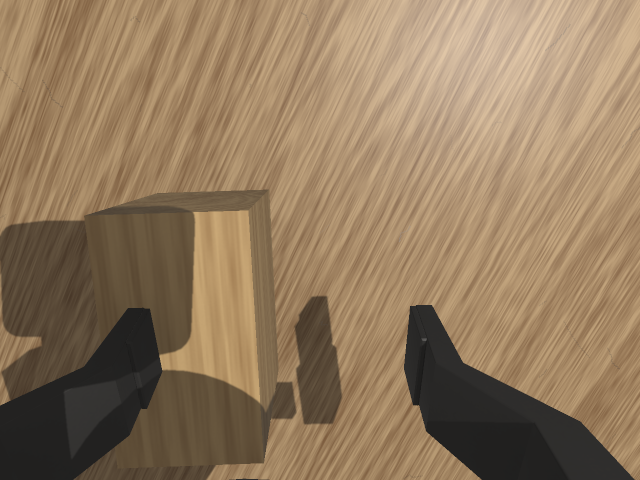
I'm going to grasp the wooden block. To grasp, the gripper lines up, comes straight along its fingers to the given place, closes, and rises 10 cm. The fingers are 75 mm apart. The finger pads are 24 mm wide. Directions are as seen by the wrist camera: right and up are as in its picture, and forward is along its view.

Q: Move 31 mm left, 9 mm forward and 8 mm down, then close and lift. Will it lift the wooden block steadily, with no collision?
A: Yes.
